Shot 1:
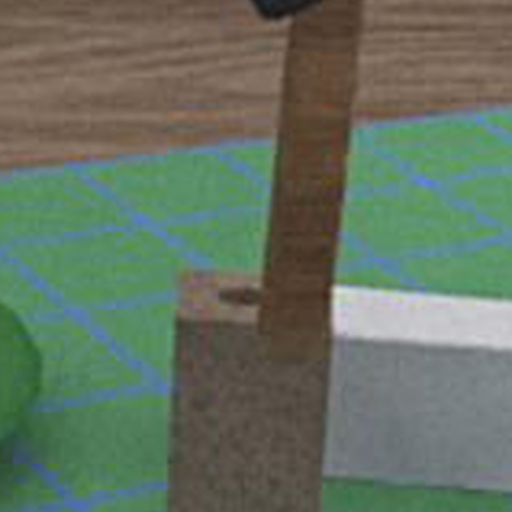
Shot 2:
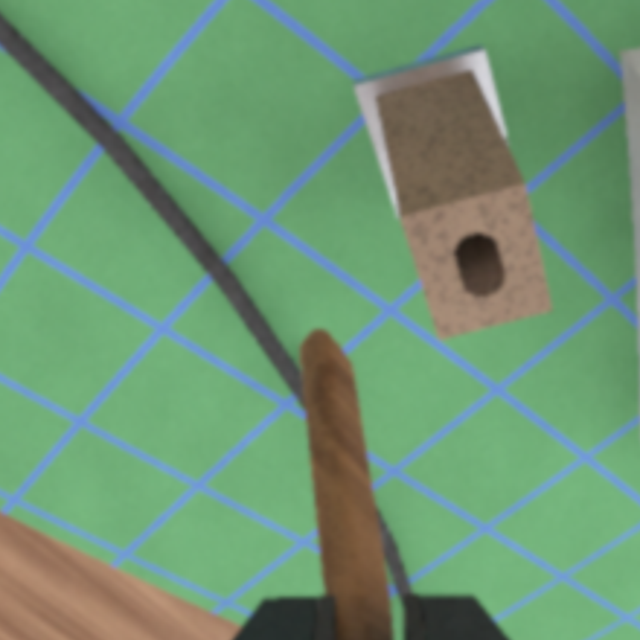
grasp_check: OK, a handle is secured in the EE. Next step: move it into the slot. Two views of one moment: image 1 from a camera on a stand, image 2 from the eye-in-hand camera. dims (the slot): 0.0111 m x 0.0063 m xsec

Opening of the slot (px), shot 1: (255, 297)
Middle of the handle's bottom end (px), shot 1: (289, 360)
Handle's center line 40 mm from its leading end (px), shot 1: (321, 74)
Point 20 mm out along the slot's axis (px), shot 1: (263, 166)
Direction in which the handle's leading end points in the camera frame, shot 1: [-0.13, 0.90, 0.42]
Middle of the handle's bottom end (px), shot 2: (324, 342)
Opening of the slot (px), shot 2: (480, 265)
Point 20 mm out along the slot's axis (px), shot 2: (505, 352)
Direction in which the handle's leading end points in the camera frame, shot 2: [-0.10, -0.74, 0.66]
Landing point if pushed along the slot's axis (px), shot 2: (323, 335)
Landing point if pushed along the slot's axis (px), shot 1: (288, 371)
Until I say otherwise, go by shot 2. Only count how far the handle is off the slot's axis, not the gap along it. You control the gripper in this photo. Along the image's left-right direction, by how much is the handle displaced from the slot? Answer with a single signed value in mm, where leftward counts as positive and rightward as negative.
+24.0 mm
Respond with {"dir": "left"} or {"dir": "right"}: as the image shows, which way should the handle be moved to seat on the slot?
{"dir": "right"}
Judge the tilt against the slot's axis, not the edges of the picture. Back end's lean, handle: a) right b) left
a
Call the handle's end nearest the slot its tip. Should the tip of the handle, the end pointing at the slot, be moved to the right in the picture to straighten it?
Yes
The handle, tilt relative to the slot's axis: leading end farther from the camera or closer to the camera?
Closer
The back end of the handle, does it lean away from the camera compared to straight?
Yes
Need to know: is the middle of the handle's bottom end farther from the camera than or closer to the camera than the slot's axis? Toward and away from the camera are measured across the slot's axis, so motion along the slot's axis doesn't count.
Farther
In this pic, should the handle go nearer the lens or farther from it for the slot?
Nearer
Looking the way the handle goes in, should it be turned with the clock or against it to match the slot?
With it
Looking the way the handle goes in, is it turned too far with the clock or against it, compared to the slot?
Against it
